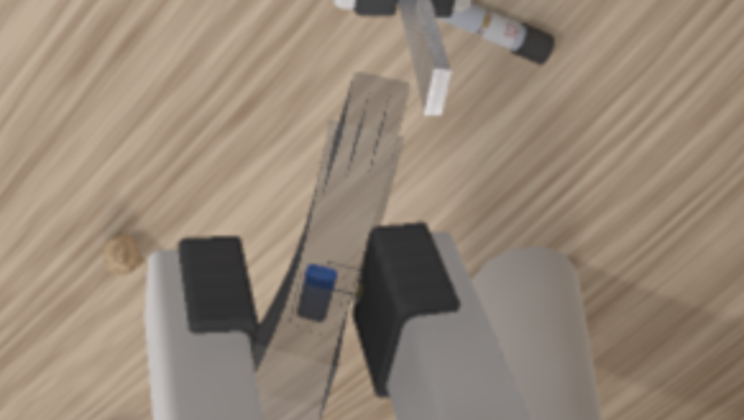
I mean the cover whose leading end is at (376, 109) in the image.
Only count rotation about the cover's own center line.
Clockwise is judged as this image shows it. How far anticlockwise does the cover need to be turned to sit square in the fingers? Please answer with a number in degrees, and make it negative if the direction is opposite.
-3
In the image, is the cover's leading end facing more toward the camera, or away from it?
away
